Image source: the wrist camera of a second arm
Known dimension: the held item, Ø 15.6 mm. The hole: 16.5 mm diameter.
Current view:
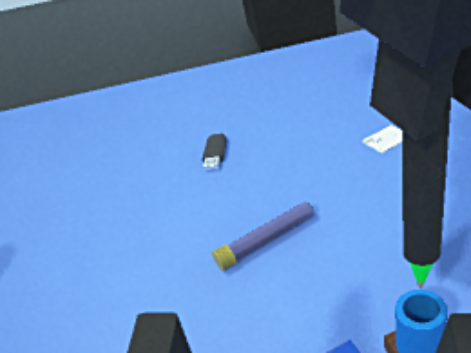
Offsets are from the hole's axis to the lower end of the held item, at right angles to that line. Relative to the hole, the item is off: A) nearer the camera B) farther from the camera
B
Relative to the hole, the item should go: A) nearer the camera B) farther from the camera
A
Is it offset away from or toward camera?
Away
